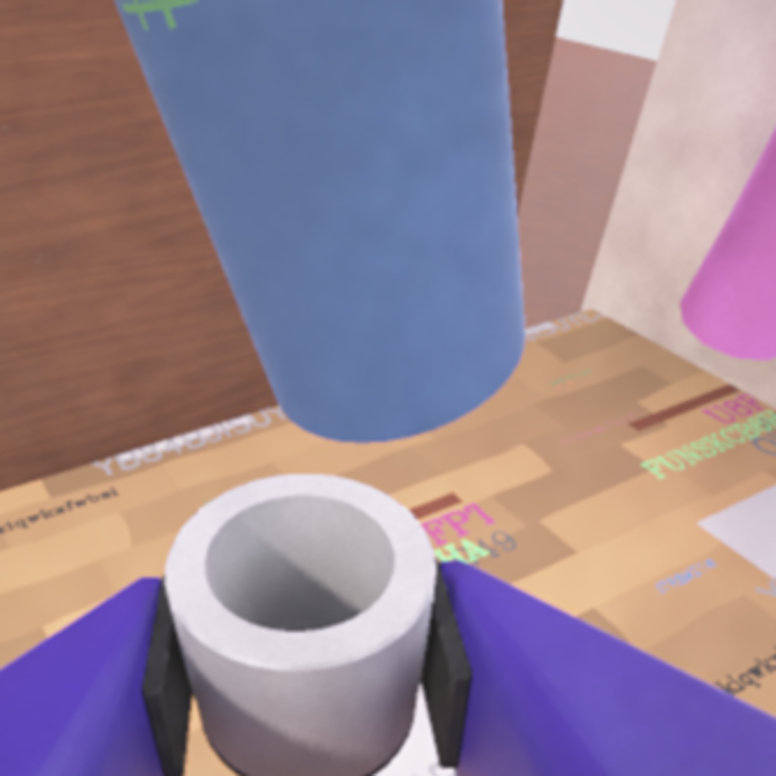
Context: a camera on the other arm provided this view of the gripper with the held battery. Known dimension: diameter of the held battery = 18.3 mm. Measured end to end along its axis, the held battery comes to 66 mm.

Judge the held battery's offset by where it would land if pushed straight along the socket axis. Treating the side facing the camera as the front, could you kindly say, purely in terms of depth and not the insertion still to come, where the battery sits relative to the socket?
In front of it
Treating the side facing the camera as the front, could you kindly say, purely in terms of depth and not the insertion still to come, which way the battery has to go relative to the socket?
Toward the back
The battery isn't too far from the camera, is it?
No, it isn't.
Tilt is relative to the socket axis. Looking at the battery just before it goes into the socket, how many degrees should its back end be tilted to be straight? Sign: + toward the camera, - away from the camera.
-6°
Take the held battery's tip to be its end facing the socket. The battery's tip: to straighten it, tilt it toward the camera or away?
Toward, by 6°.
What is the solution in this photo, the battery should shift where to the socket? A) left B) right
A
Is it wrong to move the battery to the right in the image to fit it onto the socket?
Yes
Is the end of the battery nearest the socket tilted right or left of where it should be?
right
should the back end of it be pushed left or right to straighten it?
right
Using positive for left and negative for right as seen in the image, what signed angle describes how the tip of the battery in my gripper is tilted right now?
-14°
